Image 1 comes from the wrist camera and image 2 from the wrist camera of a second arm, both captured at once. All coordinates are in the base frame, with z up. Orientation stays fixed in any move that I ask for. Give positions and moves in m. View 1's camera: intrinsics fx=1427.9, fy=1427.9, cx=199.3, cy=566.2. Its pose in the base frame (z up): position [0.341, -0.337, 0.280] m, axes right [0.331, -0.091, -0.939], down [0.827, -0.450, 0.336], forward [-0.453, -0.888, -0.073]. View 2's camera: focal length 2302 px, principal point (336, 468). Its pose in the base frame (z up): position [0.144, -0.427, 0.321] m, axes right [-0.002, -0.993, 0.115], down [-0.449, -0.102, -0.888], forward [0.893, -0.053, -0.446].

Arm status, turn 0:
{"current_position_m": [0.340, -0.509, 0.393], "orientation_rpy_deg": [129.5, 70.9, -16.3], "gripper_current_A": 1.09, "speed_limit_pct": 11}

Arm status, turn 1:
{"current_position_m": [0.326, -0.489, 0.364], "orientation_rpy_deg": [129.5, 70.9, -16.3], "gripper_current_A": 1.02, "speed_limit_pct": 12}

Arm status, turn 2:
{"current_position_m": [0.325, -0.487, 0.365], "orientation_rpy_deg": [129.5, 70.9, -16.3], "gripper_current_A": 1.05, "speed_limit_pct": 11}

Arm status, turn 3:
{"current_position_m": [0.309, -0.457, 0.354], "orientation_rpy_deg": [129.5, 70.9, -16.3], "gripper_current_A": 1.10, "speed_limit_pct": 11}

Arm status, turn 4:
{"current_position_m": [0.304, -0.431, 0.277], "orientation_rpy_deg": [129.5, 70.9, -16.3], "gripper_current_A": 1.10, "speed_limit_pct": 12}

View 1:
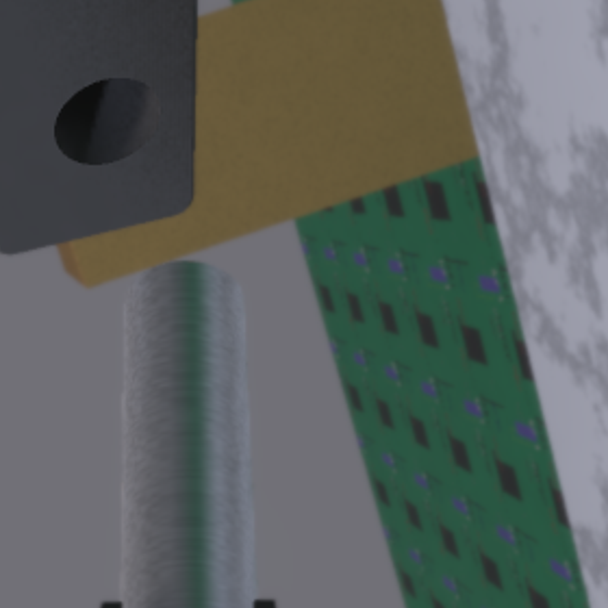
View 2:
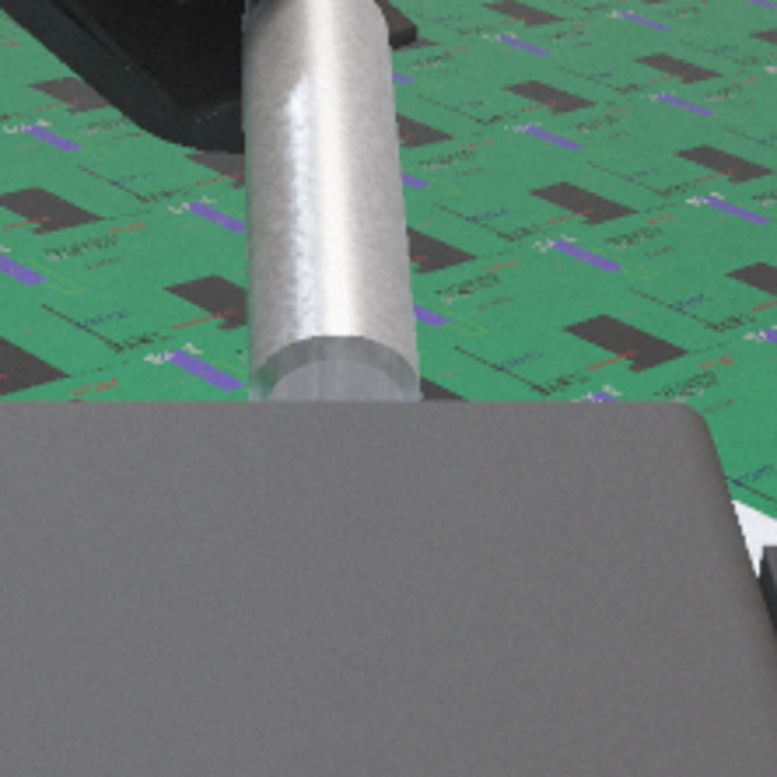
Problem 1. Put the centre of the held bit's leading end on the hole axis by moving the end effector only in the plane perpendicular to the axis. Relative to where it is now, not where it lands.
[0.000, -0.002, 0.000]
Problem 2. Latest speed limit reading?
12%
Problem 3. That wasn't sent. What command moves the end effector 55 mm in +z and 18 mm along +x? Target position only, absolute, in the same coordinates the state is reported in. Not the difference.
[0.322, -0.431, 0.332]
